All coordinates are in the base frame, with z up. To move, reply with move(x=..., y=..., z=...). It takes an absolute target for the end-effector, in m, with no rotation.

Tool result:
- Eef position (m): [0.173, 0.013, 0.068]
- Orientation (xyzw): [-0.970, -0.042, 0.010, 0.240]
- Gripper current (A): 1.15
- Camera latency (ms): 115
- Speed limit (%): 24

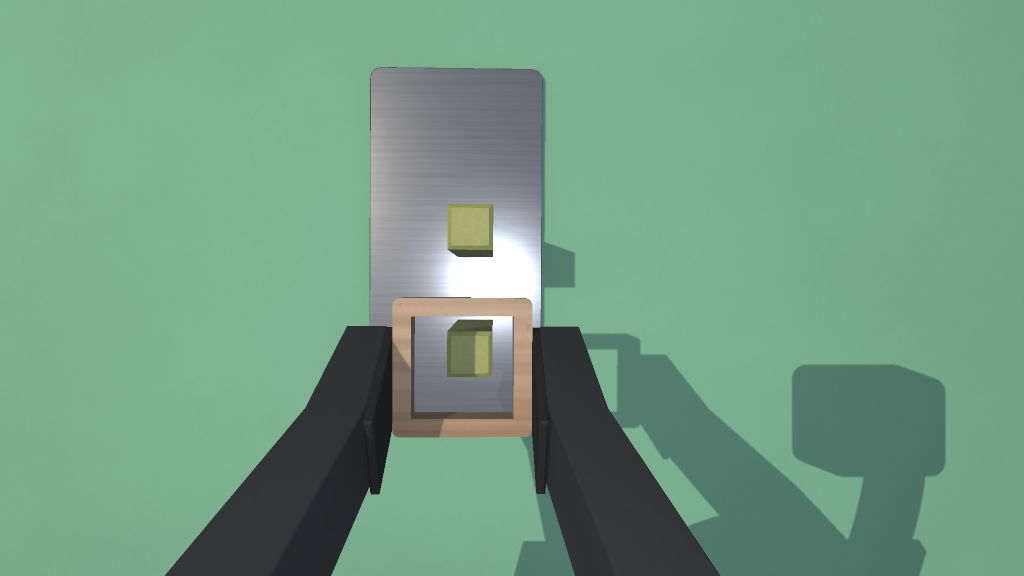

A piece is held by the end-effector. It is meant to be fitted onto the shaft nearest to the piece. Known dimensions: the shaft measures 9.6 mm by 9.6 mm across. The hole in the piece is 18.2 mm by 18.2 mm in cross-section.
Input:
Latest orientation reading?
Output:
[-0.970, -0.042, 0.010, 0.240]
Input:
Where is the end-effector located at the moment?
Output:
[0.173, 0.013, 0.068]
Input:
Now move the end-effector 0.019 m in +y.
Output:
move(x=0.173, y=0.032, z=0.068)
